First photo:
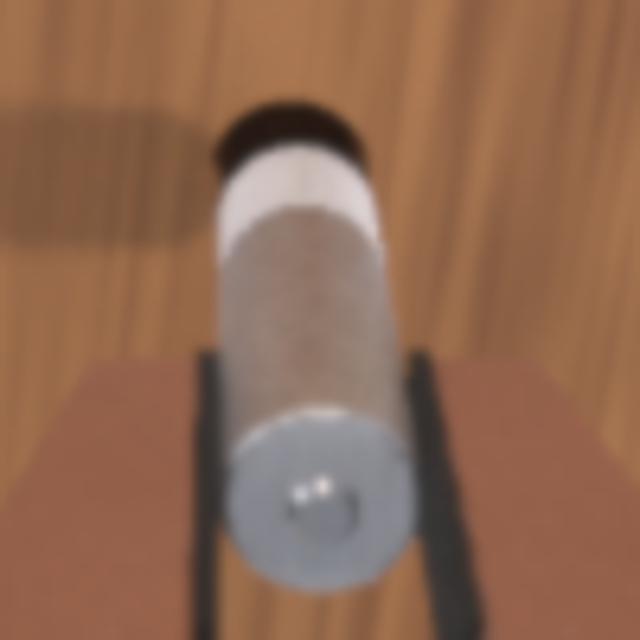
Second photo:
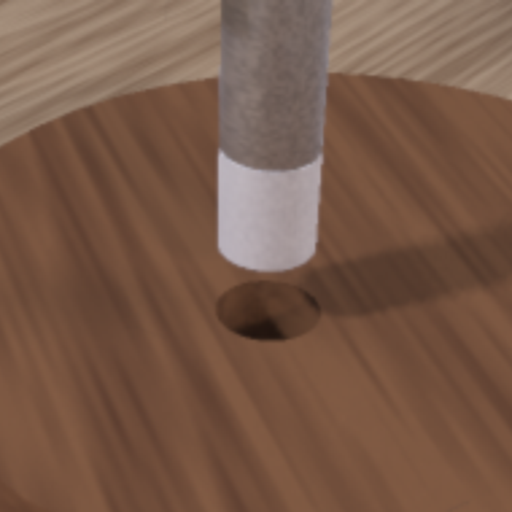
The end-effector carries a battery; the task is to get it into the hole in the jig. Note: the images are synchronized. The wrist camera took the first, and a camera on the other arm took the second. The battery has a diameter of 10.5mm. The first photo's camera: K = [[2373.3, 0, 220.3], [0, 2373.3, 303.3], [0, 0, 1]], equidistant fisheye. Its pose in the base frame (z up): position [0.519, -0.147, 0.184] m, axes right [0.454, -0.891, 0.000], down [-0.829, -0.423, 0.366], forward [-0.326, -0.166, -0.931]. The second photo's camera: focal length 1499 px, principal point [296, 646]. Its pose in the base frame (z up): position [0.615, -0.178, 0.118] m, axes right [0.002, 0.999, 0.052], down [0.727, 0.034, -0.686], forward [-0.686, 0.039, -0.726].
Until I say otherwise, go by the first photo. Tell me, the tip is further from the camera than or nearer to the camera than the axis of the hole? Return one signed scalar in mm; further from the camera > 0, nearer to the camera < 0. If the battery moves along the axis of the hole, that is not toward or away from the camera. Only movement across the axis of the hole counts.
0.5
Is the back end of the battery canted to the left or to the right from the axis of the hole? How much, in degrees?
0°
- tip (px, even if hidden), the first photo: [296, 219]
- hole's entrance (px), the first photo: [289, 177]
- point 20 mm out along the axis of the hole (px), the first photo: [298, 276]
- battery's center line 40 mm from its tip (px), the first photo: [319, 471]
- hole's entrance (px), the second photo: [268, 310]
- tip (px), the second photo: [266, 247]
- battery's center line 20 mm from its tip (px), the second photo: [274, 66]
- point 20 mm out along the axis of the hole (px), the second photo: [275, 142]
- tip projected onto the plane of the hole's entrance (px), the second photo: [264, 308]
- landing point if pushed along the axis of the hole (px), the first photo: [293, 183]
